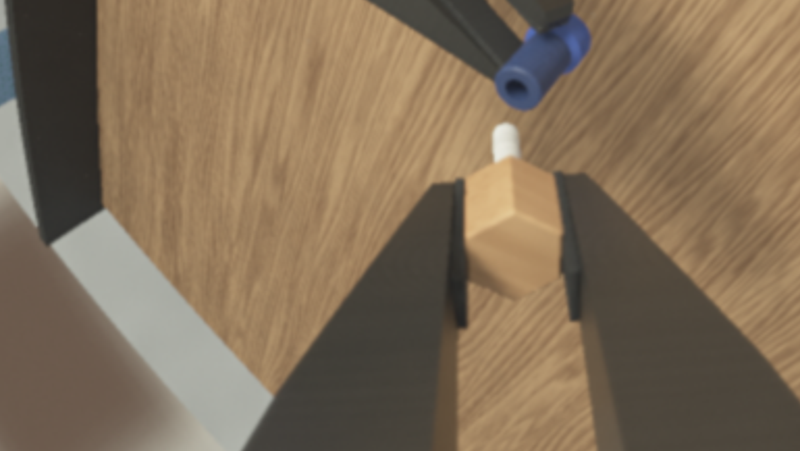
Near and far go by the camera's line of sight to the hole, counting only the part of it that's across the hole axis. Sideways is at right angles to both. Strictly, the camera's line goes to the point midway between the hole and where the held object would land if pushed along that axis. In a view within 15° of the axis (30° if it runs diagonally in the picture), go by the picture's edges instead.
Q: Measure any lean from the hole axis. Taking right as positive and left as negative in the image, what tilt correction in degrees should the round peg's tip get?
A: 16°
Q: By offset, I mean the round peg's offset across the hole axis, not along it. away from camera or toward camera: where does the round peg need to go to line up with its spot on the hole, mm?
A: toward camera, 5 mm
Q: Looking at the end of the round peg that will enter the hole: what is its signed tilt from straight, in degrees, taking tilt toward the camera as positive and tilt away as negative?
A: -27°
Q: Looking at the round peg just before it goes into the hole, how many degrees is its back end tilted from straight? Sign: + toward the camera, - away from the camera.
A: +27°
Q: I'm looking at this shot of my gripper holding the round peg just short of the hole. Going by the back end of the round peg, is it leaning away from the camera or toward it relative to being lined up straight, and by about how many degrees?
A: Toward the camera, 27°
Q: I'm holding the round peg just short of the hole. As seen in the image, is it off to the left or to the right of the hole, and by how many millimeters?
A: To the right, 4 mm
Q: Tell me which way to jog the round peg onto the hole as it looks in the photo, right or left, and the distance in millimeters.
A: Left, 4 millimeters
